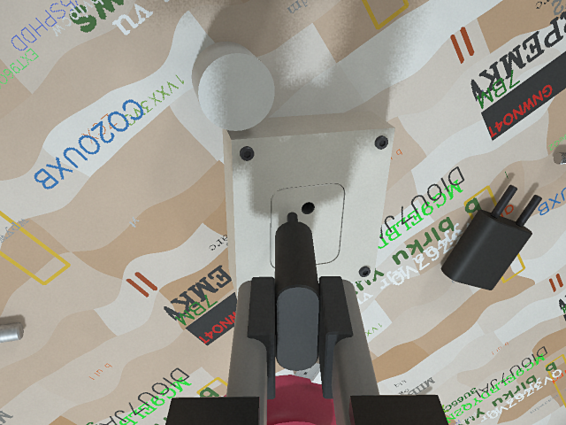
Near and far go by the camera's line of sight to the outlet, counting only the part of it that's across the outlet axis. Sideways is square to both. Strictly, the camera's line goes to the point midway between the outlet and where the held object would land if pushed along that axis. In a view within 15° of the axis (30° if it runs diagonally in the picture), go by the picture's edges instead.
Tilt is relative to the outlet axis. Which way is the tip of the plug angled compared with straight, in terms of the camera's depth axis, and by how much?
Away from the camera, 7°
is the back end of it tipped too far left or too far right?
left
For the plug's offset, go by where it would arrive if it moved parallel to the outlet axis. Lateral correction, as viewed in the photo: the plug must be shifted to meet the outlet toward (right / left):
Right
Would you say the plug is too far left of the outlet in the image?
Yes
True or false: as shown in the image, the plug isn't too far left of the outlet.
False
